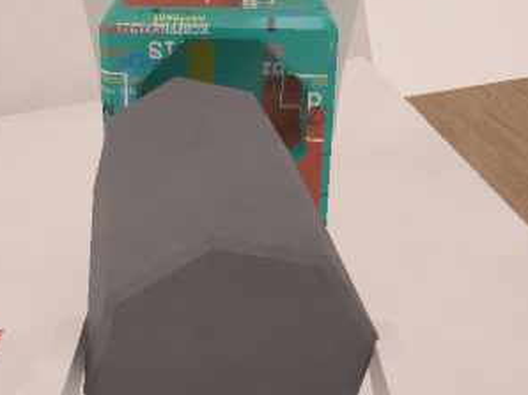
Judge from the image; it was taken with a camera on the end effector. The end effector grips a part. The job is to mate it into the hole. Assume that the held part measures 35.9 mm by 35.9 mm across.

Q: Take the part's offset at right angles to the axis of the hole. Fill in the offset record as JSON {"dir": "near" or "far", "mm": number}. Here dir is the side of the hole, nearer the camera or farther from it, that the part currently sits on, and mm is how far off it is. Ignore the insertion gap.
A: {"dir": "far", "mm": 3.0}

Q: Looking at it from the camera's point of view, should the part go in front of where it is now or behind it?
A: front

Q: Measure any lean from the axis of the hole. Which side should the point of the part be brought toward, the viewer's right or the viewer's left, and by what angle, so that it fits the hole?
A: The viewer's right, 7°

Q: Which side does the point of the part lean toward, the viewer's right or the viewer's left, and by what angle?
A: The viewer's left, 7°

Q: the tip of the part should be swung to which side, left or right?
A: right

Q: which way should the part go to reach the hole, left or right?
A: right

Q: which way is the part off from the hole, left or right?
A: left
